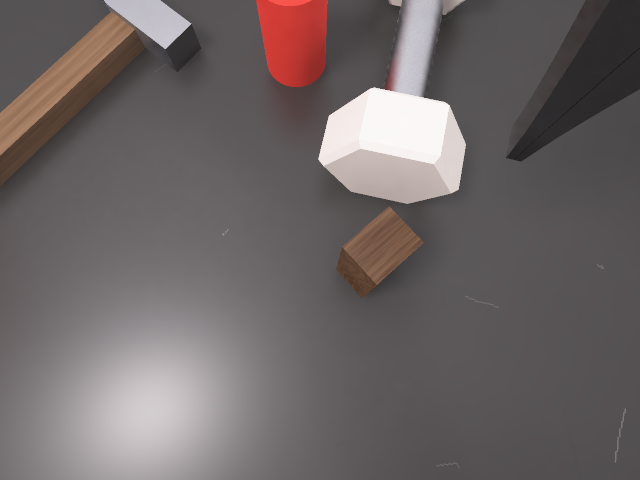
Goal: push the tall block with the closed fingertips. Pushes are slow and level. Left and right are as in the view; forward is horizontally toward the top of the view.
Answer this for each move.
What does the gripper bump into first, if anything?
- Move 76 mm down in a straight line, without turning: Nothing
